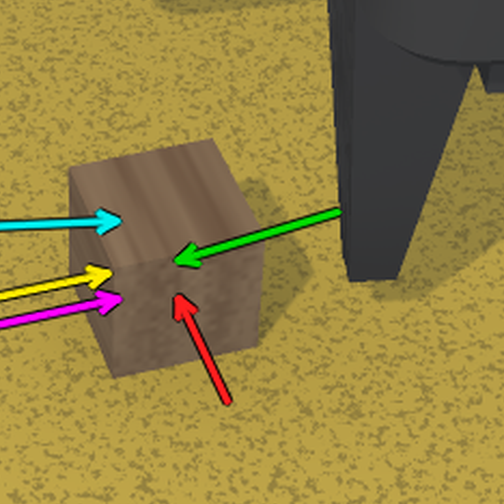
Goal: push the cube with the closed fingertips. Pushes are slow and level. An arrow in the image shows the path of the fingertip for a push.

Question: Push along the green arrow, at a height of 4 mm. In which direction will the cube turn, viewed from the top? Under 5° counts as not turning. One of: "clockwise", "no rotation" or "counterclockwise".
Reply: counterclockwise
